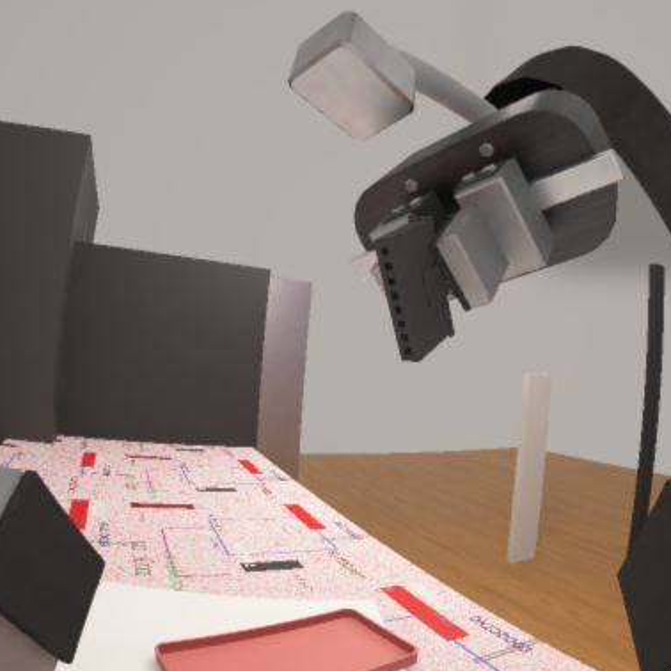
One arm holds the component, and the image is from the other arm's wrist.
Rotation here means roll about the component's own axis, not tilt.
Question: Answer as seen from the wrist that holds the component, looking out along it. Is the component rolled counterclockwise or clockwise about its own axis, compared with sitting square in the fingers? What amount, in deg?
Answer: counterclockwise, 15°

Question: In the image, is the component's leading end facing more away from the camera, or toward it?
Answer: toward
